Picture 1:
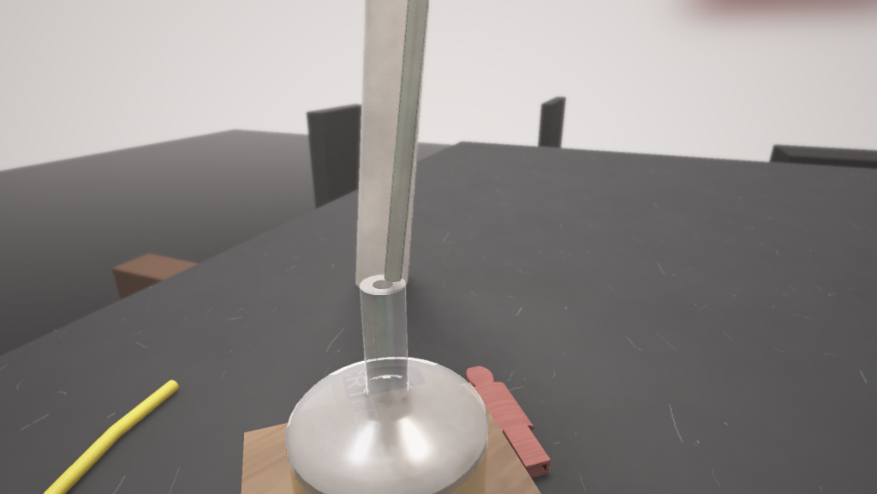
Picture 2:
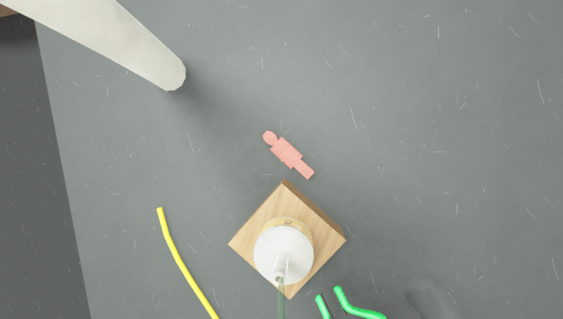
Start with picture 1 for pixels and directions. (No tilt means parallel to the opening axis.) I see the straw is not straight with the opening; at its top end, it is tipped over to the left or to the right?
It is tipped to the right.
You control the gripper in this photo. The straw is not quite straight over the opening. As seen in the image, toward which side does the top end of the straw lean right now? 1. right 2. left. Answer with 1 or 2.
1
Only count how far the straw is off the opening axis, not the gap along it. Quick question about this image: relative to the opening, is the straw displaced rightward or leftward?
It's displaced rightward.
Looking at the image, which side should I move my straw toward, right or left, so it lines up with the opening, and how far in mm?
Left, 2.4 mm
